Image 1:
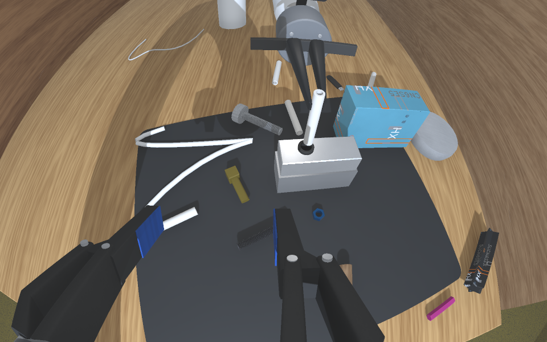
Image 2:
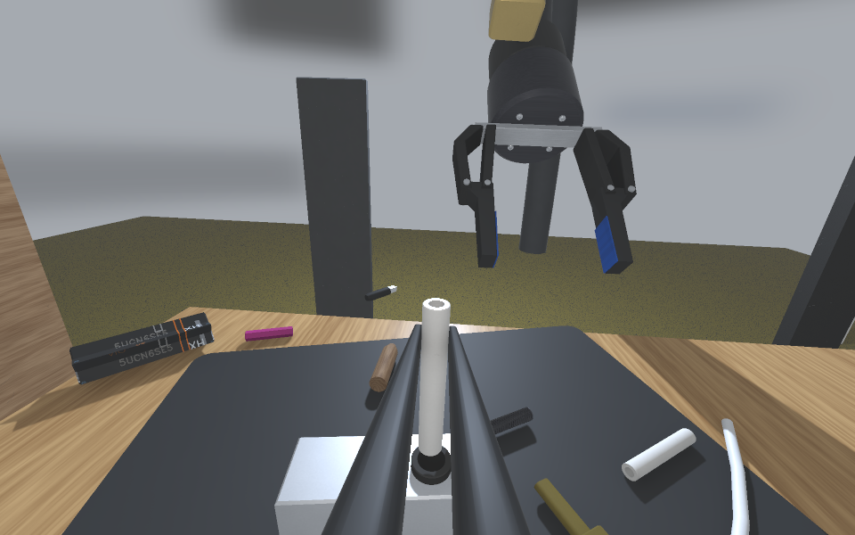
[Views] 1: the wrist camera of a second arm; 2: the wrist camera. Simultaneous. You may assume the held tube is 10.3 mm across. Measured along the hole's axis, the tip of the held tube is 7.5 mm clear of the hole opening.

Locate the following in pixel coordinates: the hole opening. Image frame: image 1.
[306, 146]

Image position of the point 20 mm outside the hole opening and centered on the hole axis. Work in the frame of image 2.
[433, 423]

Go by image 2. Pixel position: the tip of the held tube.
[430, 445]

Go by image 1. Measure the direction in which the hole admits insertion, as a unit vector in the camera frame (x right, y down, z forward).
[-0.03, 0.52, 0.85]

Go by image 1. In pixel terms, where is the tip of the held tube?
[308, 141]

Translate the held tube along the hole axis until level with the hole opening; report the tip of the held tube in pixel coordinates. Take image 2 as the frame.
[429, 458]

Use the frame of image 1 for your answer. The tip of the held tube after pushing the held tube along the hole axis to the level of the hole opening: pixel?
[307, 146]

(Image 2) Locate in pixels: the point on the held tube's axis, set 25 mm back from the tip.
[432, 398]

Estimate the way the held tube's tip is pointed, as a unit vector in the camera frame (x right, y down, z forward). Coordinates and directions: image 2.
[-0.03, 0.94, 0.34]

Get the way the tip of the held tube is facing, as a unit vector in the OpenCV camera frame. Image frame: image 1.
[-0.04, 0.52, 0.85]

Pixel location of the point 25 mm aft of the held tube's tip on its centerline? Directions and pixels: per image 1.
[311, 125]

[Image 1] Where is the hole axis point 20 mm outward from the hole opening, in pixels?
[309, 134]

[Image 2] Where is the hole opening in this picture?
[431, 458]

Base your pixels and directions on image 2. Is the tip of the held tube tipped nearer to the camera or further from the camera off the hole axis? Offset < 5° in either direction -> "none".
none

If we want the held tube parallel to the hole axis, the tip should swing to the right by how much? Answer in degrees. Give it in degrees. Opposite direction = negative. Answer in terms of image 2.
0
